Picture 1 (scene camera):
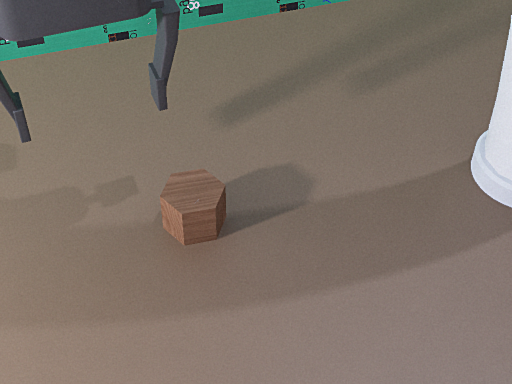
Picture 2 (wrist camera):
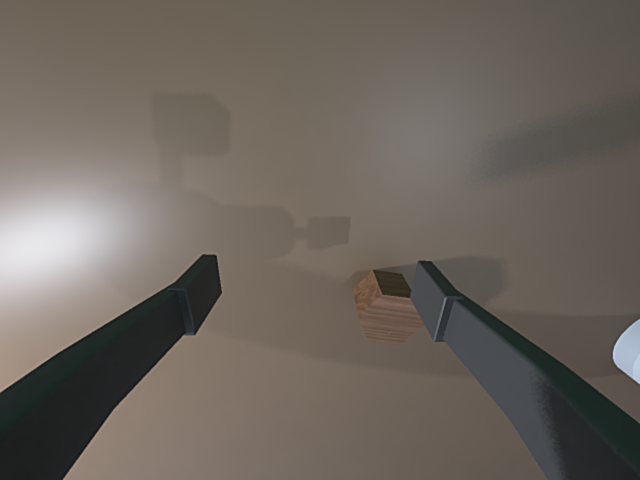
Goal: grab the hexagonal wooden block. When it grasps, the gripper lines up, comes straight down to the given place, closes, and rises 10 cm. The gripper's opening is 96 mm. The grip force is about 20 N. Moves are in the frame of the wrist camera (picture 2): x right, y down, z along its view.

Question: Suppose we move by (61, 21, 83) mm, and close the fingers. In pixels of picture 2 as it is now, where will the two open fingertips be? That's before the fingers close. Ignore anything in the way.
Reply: (334, 286) and (449, 289)

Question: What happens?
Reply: It's held firmly, and lifts cleanly.

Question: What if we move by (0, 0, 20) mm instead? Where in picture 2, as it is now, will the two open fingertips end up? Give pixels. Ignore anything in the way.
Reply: (233, 269) and (400, 274)

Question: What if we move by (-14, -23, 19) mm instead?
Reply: (208, 230) and (376, 235)

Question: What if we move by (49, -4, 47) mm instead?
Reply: (319, 258) and (459, 262)

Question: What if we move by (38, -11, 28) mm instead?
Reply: (301, 250) and (458, 255)

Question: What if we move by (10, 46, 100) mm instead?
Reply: (276, 309) and (382, 312)

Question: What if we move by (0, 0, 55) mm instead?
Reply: (250, 263) and (384, 267)

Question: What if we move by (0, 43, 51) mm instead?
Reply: (249, 325) and (385, 329)

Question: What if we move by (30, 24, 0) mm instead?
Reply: (280, 322) and (473, 327)
